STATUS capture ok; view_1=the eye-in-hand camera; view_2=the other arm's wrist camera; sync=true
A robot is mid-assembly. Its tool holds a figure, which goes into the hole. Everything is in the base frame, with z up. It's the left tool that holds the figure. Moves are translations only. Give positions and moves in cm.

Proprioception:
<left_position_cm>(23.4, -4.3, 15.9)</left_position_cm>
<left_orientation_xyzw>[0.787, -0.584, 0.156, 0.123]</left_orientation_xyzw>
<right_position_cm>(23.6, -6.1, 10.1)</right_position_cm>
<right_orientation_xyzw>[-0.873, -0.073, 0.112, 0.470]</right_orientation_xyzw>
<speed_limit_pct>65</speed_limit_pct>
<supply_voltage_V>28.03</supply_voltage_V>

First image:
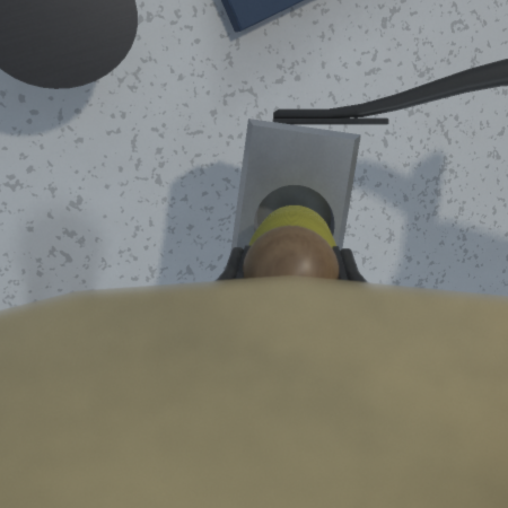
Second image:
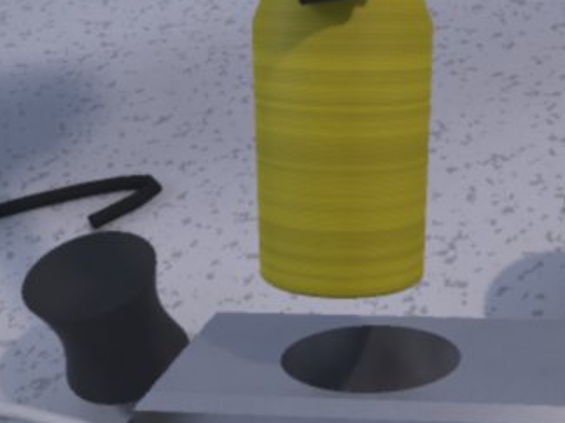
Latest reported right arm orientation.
[-0.873, -0.073, 0.112, 0.470]
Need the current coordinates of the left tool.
(23.4, -4.3, 15.9)
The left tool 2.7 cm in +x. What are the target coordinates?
(26.1, -4.3, 15.9)
